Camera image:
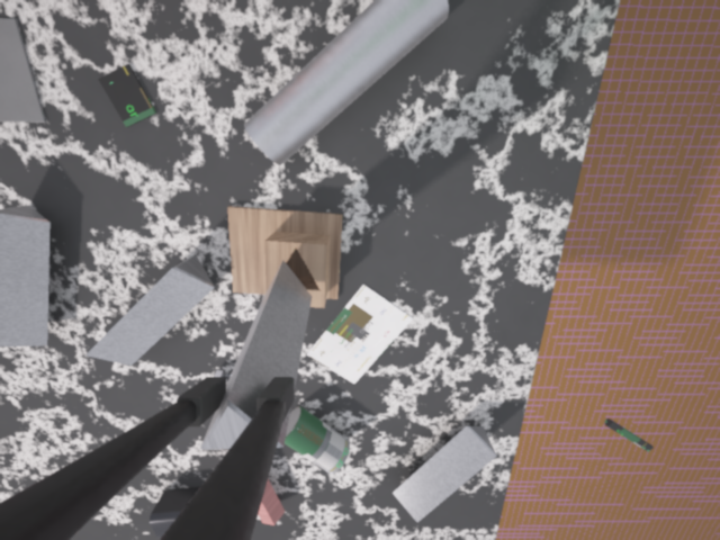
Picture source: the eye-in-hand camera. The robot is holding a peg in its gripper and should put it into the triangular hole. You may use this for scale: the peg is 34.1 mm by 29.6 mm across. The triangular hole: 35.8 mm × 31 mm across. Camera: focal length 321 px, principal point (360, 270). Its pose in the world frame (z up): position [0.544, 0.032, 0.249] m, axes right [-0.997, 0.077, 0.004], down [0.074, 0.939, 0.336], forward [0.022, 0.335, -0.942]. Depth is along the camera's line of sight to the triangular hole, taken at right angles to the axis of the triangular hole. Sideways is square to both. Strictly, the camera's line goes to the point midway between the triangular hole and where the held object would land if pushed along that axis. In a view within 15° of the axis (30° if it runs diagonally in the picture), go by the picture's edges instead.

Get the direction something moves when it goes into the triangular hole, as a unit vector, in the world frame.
[0.00, 0.00, -1.00]

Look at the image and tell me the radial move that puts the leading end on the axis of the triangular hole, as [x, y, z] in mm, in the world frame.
[-5.0, -2.6, 0.0]

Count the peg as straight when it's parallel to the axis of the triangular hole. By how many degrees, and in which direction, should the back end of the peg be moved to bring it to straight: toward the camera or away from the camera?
8°, toward the camera

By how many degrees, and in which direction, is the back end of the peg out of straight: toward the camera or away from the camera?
8°, away from the camera

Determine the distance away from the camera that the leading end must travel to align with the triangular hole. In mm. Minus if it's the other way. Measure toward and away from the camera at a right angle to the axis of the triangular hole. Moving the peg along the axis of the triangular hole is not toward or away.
-5.0

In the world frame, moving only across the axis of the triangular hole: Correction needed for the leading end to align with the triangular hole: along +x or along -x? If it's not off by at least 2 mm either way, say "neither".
-x

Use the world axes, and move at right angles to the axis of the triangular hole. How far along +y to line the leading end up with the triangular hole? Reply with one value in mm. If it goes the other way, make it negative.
-2.6

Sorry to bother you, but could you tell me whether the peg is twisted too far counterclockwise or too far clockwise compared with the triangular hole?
Counterclockwise

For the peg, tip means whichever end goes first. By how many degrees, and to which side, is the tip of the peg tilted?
6° to the left

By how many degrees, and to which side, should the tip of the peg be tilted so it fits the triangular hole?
6° to the right
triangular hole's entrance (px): (295, 275)
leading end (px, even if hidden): (286, 284)
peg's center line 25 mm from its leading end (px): (279, 305)
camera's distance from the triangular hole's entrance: 23.5 cm
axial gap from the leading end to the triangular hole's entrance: 8.9 mm
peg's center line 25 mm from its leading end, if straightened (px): (278, 299)
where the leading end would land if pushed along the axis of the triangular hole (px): (289, 279)
